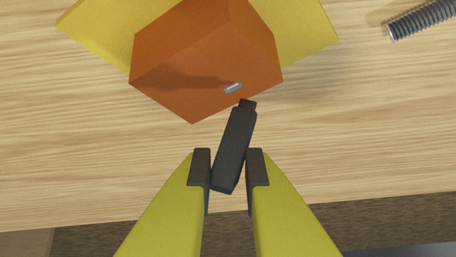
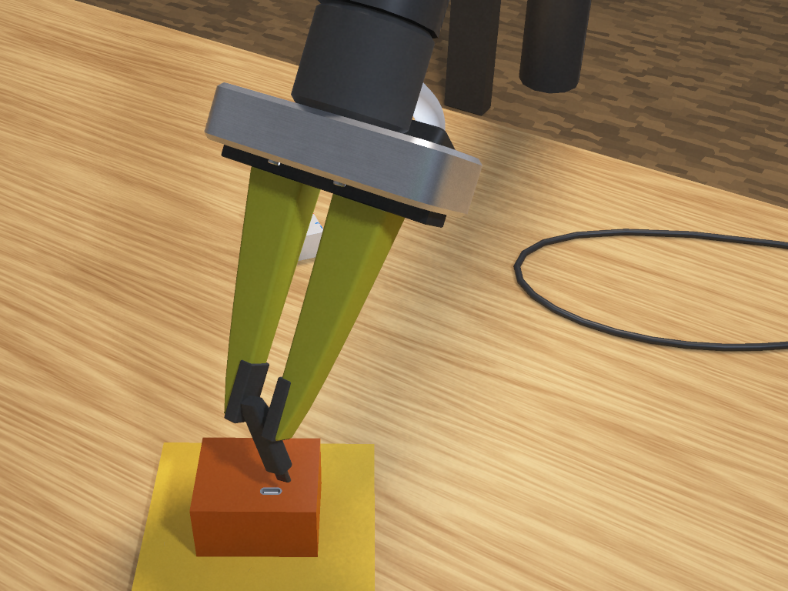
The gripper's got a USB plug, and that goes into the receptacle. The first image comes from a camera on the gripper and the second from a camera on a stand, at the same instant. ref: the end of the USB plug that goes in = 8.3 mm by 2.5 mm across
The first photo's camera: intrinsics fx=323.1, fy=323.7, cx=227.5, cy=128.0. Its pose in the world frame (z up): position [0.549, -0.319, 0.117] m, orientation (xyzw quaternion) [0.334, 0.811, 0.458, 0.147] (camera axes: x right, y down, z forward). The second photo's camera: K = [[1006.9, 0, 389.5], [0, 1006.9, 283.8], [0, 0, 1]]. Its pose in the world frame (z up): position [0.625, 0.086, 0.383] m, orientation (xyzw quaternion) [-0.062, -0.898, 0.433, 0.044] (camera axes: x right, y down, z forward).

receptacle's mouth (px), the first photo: [232, 87]
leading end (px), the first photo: [248, 101]
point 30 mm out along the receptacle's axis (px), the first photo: [237, 141]
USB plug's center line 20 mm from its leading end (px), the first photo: [237, 136]
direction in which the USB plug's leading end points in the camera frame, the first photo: [0.28, -0.82, 0.51]
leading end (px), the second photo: [284, 479]
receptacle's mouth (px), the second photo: [270, 491]
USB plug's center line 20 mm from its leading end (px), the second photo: [270, 445]
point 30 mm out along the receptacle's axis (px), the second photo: [267, 447]
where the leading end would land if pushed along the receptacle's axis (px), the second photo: [285, 494]
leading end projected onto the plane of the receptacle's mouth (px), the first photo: [246, 84]
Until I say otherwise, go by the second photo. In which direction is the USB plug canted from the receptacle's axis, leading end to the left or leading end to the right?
right
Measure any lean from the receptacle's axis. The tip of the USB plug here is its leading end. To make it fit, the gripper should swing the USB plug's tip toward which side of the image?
Left
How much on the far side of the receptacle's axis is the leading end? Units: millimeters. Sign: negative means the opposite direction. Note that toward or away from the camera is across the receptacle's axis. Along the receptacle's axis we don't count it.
-2.8
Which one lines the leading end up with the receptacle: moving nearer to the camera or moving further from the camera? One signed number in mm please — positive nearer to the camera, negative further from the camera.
-2.8
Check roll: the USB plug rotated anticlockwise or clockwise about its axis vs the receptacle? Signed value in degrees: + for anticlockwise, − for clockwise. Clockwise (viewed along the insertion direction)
-35
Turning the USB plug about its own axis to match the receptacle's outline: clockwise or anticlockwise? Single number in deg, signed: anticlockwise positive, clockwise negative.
35
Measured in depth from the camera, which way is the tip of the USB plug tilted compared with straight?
Toward the camera
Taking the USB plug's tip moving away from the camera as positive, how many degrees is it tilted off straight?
-13°
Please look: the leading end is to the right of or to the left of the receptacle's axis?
right
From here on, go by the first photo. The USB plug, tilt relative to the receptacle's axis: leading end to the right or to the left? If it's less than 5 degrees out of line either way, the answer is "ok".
right
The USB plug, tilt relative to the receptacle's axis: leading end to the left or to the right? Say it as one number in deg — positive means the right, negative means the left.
20
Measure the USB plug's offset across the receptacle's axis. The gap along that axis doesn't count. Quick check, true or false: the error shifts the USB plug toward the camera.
True
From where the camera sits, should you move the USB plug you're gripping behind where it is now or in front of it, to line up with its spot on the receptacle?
Behind
